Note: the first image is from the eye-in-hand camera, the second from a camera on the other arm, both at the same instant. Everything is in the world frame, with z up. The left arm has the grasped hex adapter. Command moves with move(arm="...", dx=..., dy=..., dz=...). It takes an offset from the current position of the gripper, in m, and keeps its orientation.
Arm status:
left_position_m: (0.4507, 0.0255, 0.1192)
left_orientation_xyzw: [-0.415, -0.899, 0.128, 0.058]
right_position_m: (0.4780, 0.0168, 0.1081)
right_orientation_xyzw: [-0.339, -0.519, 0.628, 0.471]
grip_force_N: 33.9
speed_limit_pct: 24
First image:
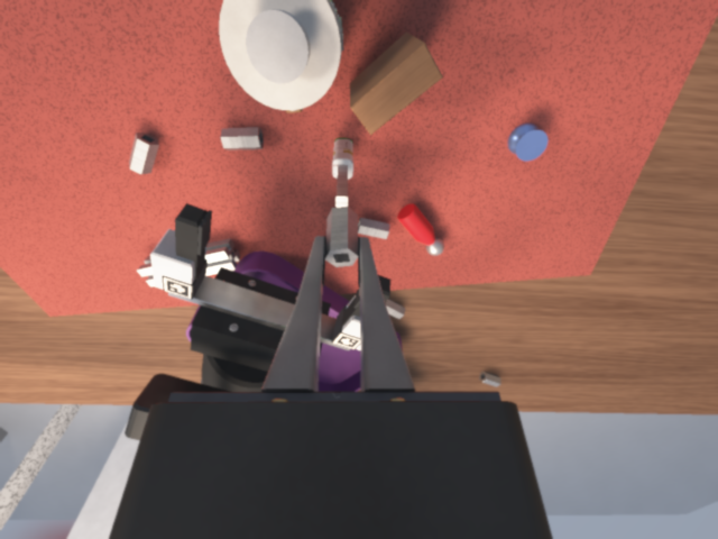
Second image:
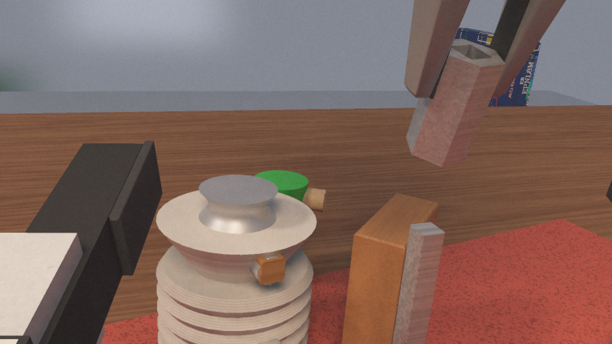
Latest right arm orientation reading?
[-0.339, -0.519, 0.628, 0.471]
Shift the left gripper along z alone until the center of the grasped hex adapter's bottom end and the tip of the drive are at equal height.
move(arm="left", dx=0.0000, dy=0.0000, dz=-0.0195)
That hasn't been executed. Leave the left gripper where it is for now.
move(arm="left", dx=0.0000, dy=0.0000, dz=0.0000)
